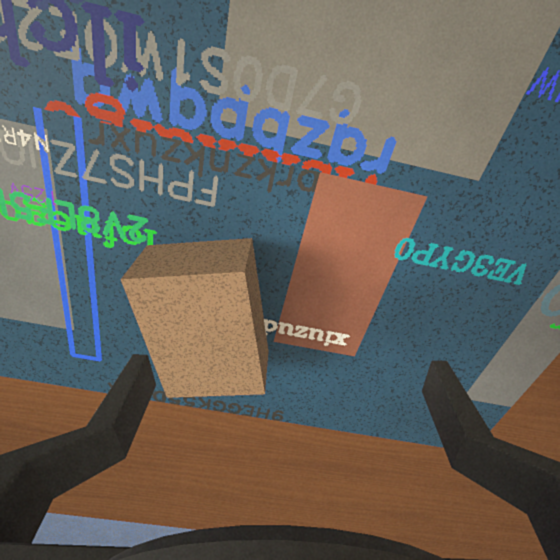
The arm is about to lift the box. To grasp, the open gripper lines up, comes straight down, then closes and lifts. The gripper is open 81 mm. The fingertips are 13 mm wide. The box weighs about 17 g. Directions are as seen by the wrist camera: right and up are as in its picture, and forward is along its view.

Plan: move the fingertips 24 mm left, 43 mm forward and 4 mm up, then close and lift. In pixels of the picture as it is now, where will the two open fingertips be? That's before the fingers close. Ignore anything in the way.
(133, 334) and (326, 337)

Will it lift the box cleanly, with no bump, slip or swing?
Yes.
